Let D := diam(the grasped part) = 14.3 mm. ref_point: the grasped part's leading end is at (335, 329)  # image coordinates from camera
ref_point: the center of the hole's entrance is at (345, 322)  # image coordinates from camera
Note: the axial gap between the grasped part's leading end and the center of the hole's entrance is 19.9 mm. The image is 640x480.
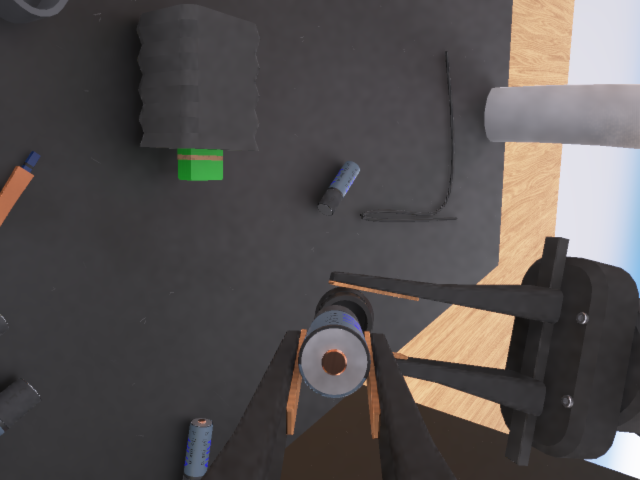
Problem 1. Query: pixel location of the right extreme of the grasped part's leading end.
(359, 329)

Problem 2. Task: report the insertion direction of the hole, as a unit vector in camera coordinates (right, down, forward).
[0.04, 0.05, 1.00]

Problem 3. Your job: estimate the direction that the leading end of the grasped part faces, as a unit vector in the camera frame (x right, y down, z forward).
[0.05, 0.05, 1.00]

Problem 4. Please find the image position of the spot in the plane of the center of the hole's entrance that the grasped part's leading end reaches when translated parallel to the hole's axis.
(335, 321)

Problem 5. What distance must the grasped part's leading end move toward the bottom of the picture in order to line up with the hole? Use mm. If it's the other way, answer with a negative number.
0.3
